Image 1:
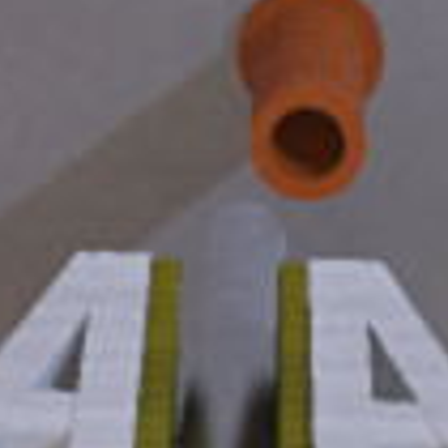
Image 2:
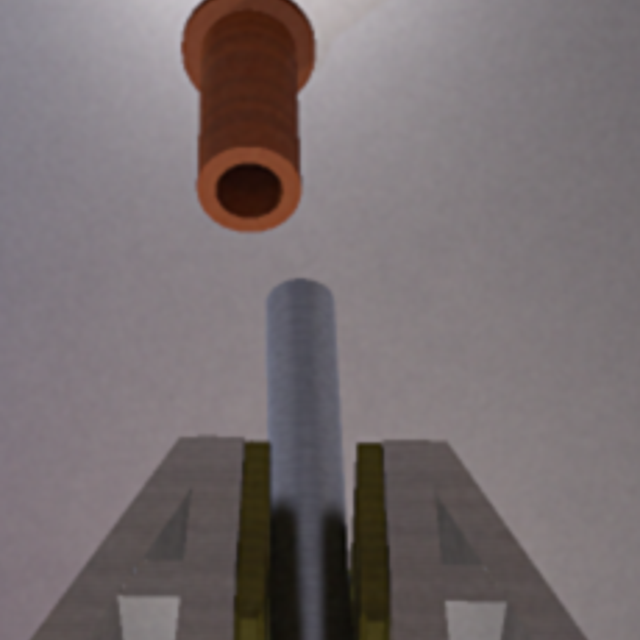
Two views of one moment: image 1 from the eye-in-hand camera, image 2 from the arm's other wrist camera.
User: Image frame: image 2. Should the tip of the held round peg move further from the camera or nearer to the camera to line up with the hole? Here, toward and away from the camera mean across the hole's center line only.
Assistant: further

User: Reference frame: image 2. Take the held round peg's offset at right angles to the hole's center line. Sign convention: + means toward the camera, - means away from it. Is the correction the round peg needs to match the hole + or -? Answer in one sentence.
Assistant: The correction is -.

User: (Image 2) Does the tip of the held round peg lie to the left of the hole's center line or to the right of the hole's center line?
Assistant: right

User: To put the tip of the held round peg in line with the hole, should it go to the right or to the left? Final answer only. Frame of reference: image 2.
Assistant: left
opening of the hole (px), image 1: (307, 144)
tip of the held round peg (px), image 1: (246, 239)
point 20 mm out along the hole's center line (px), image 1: (303, 249)
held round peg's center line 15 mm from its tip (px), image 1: (236, 334)
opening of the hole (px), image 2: (249, 191)
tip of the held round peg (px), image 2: (300, 305)
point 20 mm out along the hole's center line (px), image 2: (249, 343)
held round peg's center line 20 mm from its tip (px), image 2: (306, 484)
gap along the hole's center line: 16.5 mm
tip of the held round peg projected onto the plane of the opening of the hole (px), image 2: (296, 181)
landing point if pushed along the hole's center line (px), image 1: (254, 153)

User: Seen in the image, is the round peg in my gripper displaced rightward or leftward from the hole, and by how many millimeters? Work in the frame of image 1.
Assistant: Leftward, 4.3 mm
